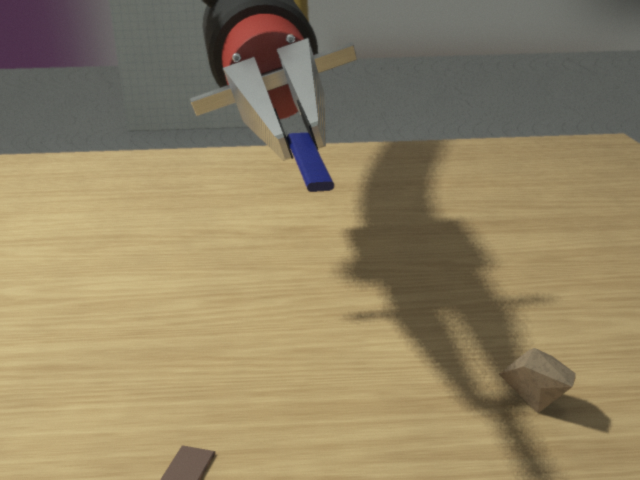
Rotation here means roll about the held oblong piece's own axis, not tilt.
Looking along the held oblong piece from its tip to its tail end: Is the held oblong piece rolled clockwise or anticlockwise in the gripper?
clockwise

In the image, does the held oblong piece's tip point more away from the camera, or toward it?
toward
